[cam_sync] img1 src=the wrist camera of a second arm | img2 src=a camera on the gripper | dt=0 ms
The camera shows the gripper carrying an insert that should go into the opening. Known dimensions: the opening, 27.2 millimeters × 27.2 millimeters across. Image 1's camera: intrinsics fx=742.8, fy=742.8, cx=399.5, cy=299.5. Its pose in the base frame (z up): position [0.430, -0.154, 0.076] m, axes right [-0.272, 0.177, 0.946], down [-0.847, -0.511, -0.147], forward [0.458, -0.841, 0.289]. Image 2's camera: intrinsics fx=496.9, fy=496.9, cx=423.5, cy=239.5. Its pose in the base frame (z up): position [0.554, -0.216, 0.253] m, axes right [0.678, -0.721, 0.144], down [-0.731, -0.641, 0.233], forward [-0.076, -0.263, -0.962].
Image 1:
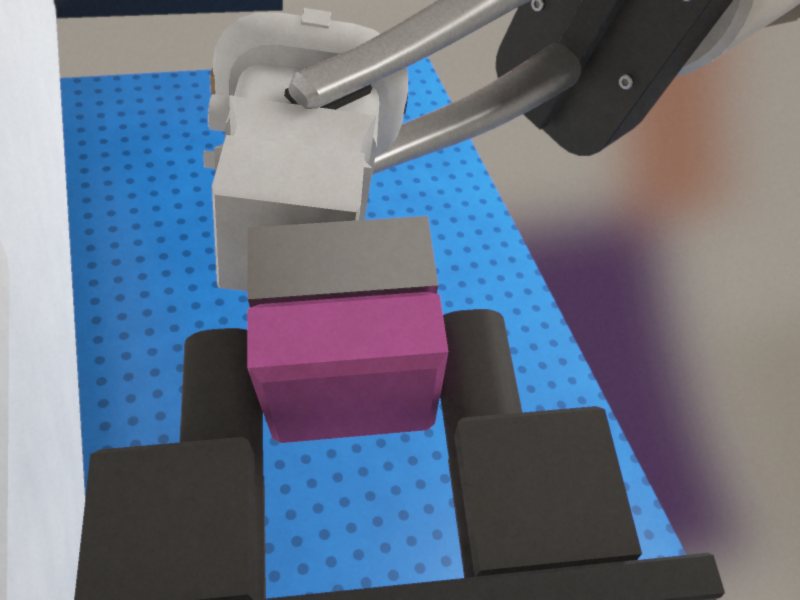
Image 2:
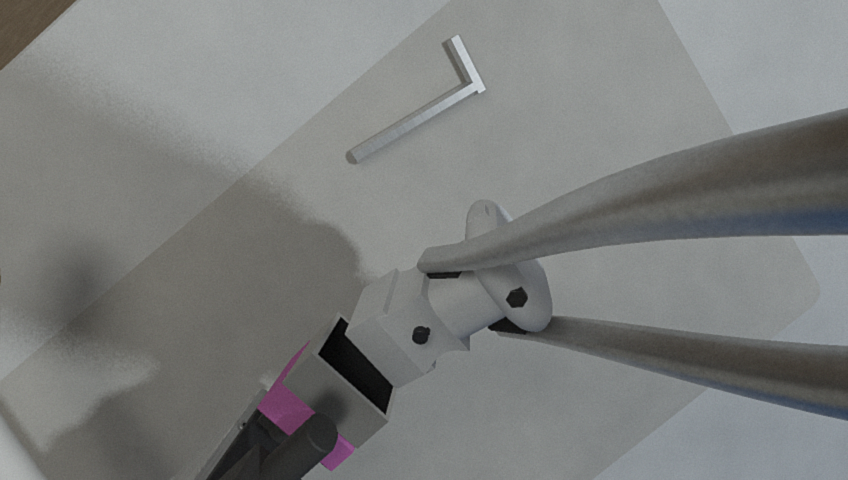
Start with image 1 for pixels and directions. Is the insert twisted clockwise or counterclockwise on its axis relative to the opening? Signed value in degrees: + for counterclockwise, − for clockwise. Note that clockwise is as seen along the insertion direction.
7.5
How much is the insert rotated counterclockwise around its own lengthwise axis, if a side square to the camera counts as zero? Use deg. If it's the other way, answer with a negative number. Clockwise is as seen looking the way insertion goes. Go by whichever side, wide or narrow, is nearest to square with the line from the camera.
-4.8
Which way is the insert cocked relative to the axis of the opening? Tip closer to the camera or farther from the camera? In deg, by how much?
10.0° closer
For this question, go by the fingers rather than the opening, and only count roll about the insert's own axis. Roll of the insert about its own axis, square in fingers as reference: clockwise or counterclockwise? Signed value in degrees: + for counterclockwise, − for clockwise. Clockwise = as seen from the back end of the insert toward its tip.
-7.2
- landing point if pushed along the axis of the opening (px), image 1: (284, 274)
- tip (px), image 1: (283, 252)
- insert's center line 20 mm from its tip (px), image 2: (424, 310)
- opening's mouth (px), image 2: (361, 362)
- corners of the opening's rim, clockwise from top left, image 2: (340, 316), (398, 368), (385, 415), (317, 354)
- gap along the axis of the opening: 4.9 mm
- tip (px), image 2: (377, 337)
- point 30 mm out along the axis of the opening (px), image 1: (333, 147)
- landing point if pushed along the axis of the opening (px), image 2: (367, 346)
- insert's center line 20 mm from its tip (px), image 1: (295, 182)
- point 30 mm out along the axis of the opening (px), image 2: (426, 301)
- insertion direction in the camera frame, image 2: [-0.69, 0.68, 0.24]
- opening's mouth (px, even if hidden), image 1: (342, 270)
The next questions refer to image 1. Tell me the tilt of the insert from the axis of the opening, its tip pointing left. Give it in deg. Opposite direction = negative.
7.6
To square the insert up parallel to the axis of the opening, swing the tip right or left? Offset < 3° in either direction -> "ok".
right
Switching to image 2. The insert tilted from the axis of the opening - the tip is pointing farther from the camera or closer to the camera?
farther
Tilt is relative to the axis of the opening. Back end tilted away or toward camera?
toward
